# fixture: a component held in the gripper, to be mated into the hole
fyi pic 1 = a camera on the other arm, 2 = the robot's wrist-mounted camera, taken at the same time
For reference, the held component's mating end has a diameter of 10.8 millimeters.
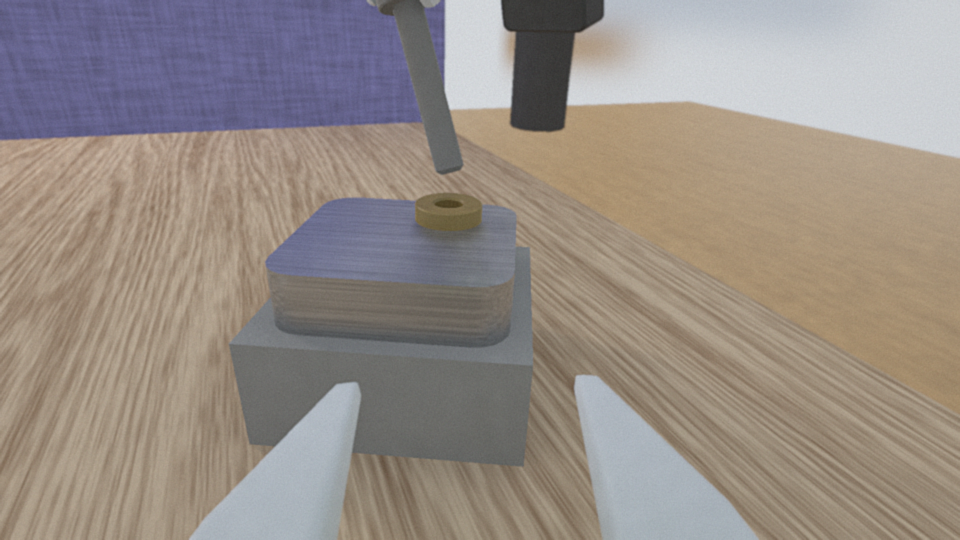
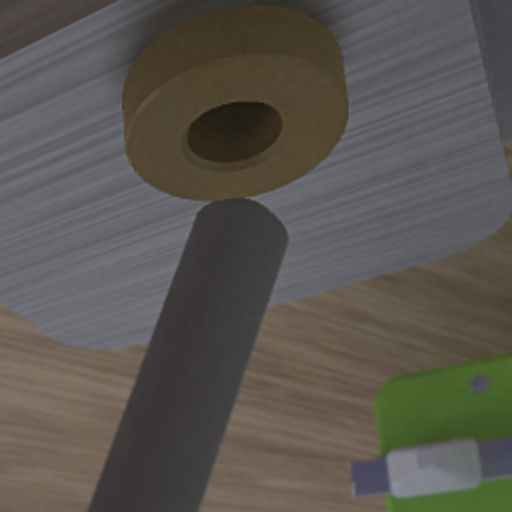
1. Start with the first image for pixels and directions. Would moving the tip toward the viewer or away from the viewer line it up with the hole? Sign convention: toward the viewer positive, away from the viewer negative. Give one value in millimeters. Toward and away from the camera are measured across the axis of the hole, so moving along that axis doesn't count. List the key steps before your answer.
The first image: tip at (450, 172), hole at (448, 202)
The second image: tip at (245, 220), hole at (234, 138)
Let g be the gap along the axis, d the offset away from the first image's camera, and s the offset to the right in the first image
s ≈ 0.7 mm
In the first image it looks 11.0 mm out along the axis: 0.95 g + 0.32 d = 11.0
In the second image it looks 8.7 mm out along the axis: 0.81 g - 0.53 d - 0.25 s = 8.7
Solving: g = 11.4 mm, d = 0.6 mm
Answer: 0.6
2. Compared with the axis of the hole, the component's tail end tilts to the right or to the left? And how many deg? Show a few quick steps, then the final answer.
Tip at (450, 172)
50 mm back along its center line: (414, 33)
If it were straight, that would be at (452, 24)
The difference has a component of 38.8 px to the left
At about 2.93 px/mm, that's 38.8 / 2.93 = 13.2 mm
Its tail end leans asin(13.2 / 50) = 15° that way, so its tip points to the right
Answer: left, 15°
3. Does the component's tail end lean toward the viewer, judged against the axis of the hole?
no
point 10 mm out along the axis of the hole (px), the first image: (449, 177)
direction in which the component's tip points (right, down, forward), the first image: [0.25, 0.95, 0.19]
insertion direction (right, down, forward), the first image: [-0.03, 0.90, 0.44]
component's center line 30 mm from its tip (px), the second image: (162, 454)
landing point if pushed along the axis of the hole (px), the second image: (237, 132)
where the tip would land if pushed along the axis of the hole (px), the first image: (450, 202)
